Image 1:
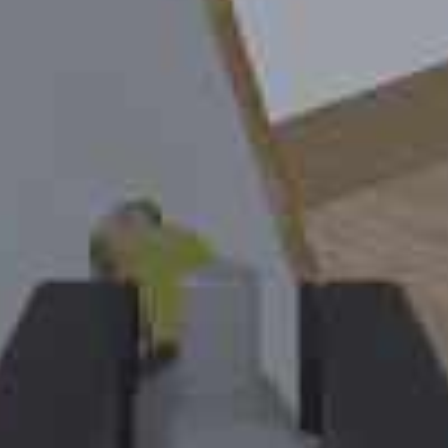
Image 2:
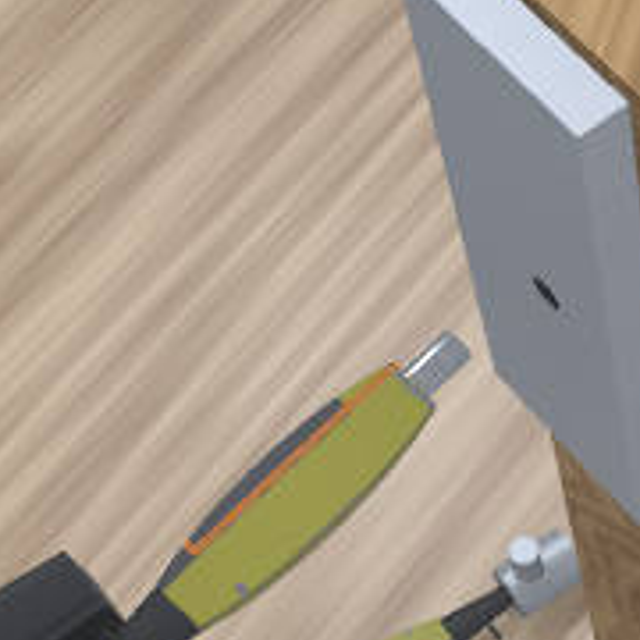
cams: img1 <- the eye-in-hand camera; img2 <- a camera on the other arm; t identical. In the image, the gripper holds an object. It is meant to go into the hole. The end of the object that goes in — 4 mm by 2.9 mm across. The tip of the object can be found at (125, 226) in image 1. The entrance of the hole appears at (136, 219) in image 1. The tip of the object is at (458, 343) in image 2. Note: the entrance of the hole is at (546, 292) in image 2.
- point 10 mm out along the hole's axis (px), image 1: (133, 244)
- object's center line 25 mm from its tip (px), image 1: (161, 311)
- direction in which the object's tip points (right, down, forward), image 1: [-0.10, -0.12, 0.99]
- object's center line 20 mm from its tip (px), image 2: (316, 478)
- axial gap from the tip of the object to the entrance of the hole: 11.1 mm
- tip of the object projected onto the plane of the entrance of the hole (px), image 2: (543, 282)
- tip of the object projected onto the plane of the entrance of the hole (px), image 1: (128, 199)

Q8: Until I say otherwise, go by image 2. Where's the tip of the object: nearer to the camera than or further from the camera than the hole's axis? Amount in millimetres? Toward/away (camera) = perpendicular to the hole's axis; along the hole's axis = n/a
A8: 1.5 mm nearer

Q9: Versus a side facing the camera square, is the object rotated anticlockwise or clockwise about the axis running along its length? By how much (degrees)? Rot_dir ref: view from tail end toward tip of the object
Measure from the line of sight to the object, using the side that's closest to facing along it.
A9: Can't tell exactly from this view: somewhere between 25° clockwise and 18° anticlockwise. A closer look or another angle would help.

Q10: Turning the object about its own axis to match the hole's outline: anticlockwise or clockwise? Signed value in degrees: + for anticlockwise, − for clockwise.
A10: 17

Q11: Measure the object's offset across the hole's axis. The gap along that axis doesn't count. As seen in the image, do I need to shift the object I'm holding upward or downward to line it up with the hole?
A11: downward

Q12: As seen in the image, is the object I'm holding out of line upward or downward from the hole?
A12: upward

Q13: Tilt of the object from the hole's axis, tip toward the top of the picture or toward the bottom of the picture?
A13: up
